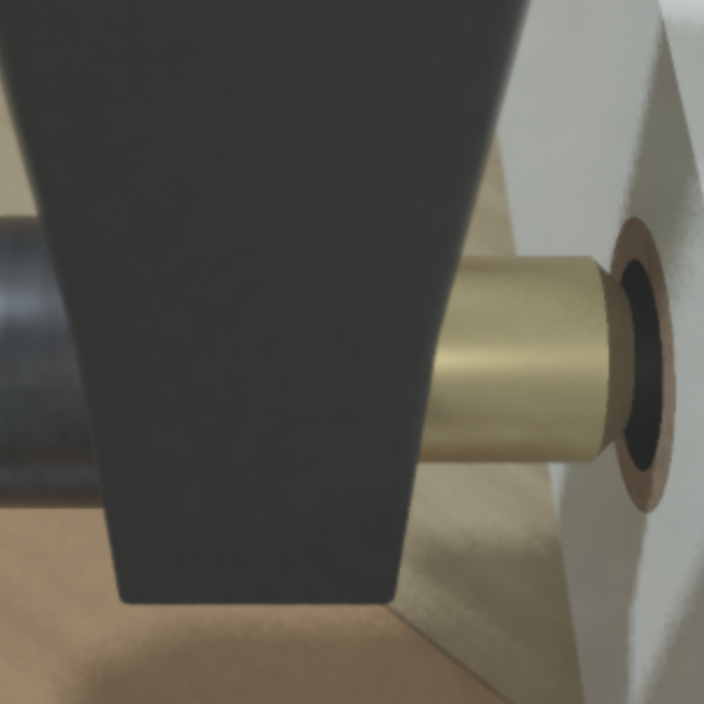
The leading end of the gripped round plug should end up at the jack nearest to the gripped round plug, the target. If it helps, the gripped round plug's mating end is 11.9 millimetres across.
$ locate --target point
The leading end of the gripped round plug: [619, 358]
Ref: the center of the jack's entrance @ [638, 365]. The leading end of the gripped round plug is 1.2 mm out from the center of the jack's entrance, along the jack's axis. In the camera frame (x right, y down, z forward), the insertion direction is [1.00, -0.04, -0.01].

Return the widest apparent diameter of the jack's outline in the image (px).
212
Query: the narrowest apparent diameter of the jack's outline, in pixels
49
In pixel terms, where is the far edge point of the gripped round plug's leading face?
[605, 359]
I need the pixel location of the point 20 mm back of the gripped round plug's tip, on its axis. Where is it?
[269, 360]
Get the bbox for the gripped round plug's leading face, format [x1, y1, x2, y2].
[605, 286, 634, 430]
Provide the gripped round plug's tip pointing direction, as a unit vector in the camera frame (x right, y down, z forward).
[1.00, -0.01, -0.03]
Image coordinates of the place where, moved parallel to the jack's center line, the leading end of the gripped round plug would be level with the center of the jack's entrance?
[640, 358]
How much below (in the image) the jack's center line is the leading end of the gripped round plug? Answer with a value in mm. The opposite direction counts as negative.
-0.4
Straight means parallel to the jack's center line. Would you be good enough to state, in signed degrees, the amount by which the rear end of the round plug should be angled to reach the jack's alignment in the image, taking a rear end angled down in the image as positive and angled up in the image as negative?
+2.0°
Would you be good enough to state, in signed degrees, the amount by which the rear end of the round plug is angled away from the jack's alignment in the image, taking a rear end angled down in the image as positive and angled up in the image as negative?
-2.0°
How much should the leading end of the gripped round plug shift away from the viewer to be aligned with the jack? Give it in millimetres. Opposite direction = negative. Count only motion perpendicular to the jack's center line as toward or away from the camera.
0.6
